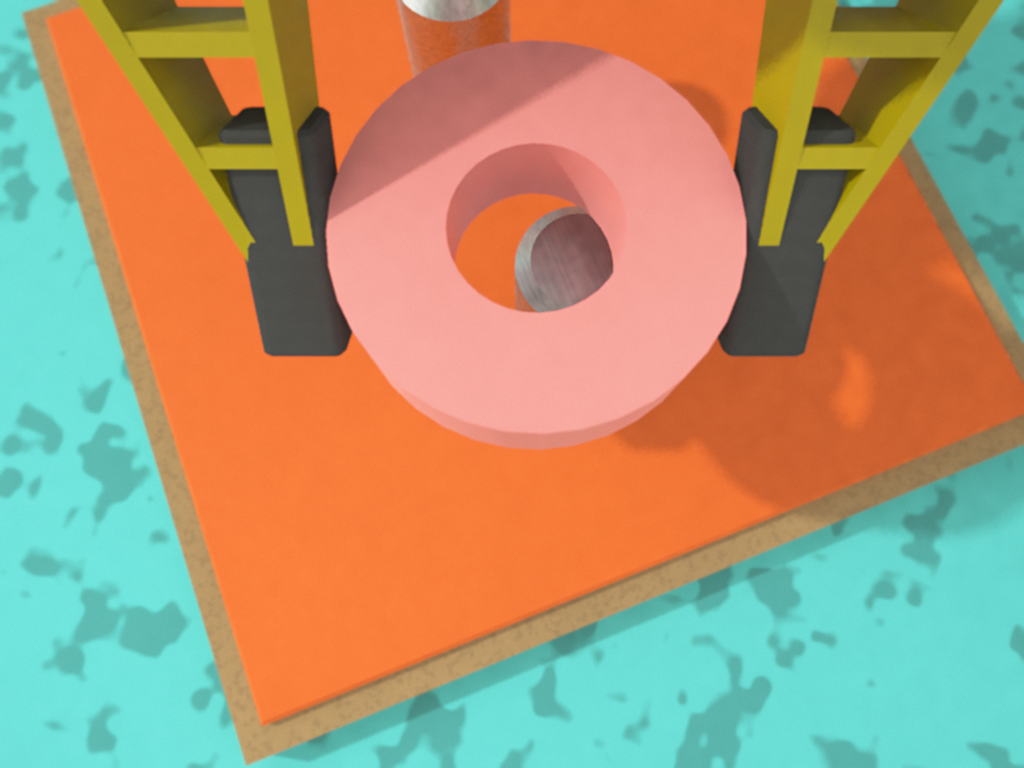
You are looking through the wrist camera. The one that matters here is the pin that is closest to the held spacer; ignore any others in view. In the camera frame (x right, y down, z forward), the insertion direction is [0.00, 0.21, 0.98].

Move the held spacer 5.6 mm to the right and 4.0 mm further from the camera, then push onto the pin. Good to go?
Yes. It's already straight, so go ahead.
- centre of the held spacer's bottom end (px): (534, 267)
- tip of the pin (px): (580, 260)
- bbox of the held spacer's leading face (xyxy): [350, 101, 717, 449]
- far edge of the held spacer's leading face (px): (557, 103)
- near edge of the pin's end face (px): (574, 307)
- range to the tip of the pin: 10.5 cm
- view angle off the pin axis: 22°
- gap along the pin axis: 6.0 mm
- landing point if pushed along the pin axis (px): (533, 283)
